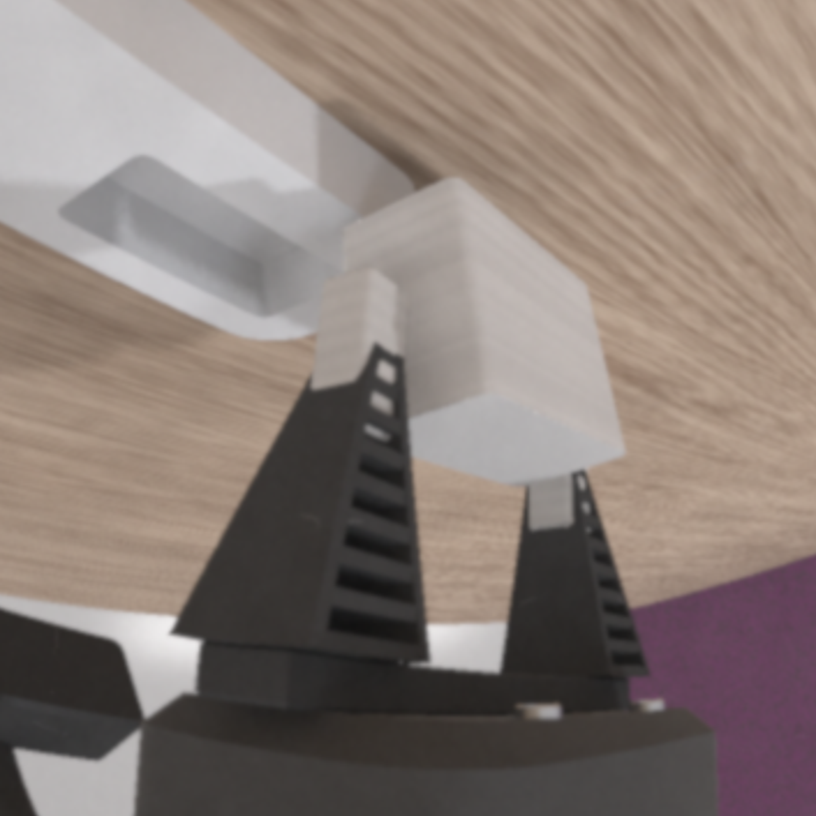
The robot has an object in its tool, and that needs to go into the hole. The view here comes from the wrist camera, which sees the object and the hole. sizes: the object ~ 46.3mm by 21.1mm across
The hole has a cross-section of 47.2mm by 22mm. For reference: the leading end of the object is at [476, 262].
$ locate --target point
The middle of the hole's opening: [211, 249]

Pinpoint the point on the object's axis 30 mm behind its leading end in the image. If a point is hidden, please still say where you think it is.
[505, 435]
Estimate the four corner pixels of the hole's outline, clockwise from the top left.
[51, 213], [142, 150], [356, 279], [263, 320]
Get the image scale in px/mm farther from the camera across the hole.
3.5
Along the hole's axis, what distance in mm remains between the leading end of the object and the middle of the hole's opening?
2.5 mm
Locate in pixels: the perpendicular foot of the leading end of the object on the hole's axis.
[210, 262]
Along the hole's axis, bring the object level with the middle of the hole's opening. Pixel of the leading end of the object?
[474, 249]
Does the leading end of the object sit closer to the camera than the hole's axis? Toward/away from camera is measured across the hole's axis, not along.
No
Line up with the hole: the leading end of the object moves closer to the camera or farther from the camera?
Closer
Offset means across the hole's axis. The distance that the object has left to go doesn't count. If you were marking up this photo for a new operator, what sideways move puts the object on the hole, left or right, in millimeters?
Left, 42.6 mm
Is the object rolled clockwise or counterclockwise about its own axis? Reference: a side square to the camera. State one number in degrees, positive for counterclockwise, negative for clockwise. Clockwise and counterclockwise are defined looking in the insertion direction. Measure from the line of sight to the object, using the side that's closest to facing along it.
26
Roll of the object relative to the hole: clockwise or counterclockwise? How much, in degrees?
0°
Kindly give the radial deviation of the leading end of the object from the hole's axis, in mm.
42.9 mm
